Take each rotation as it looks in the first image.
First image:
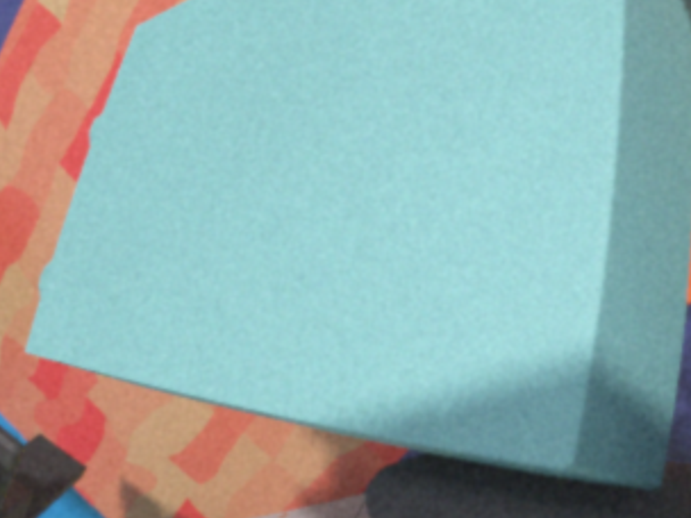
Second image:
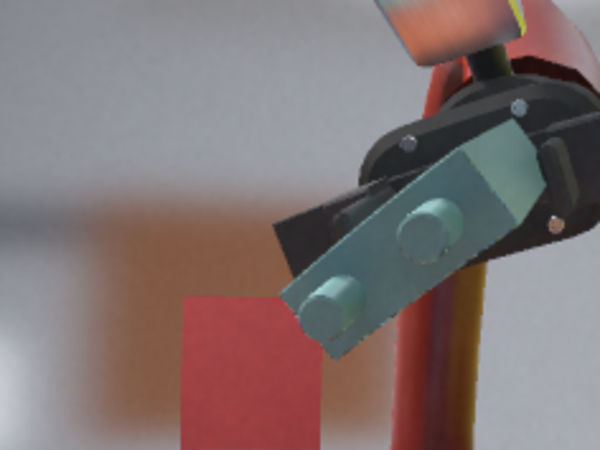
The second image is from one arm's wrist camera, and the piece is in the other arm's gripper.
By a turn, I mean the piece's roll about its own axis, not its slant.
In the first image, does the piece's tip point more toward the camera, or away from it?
away

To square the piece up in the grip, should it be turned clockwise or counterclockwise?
counterclockwise
